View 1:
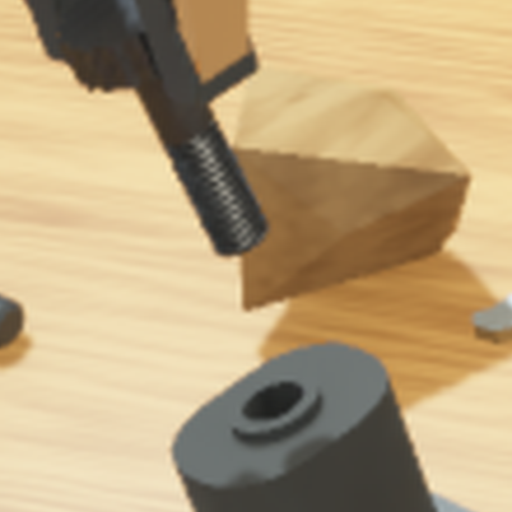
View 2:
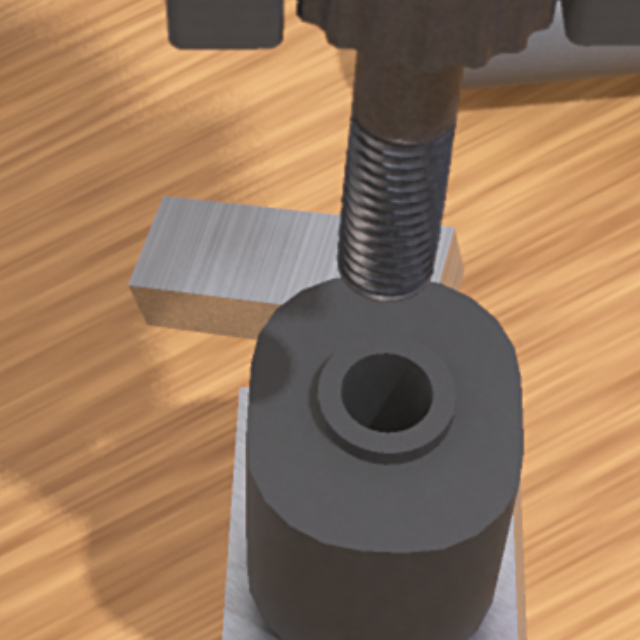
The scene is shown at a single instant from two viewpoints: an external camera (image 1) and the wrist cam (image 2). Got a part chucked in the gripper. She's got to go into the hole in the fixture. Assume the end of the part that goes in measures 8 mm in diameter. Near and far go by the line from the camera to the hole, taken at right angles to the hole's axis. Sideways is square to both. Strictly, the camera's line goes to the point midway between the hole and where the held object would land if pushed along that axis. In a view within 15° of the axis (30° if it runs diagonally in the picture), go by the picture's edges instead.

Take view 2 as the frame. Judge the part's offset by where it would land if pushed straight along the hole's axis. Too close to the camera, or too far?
Too close.

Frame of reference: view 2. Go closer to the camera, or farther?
Farther.

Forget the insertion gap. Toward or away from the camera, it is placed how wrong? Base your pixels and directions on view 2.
Too much toward the camera

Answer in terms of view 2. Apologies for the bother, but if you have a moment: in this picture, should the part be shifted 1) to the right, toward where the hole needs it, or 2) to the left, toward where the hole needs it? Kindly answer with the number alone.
1

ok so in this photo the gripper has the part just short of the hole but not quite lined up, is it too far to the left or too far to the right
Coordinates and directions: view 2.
too far to the left

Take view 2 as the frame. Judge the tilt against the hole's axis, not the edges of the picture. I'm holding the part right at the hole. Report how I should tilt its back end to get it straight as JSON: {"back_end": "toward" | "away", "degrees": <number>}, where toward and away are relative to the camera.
{"back_end": "toward", "degrees": 5}

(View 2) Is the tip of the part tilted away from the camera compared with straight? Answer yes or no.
no
